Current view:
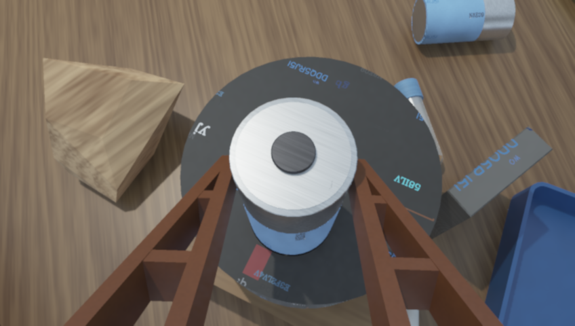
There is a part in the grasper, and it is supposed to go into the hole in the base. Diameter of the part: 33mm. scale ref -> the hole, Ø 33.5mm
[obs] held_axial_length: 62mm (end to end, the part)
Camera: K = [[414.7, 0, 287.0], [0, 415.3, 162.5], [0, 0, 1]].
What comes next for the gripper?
It's lined up and straight, so slide it straight in.
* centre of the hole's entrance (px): [291, 213]
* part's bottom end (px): [291, 212]
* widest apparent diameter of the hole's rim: 84 px
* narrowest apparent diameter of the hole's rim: 82 px
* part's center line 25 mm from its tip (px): [292, 193]
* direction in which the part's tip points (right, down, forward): [0.00, 0.36, 0.93]
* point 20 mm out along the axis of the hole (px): [291, 199]
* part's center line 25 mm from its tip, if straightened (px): [292, 194]
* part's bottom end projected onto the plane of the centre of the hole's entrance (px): [291, 213]
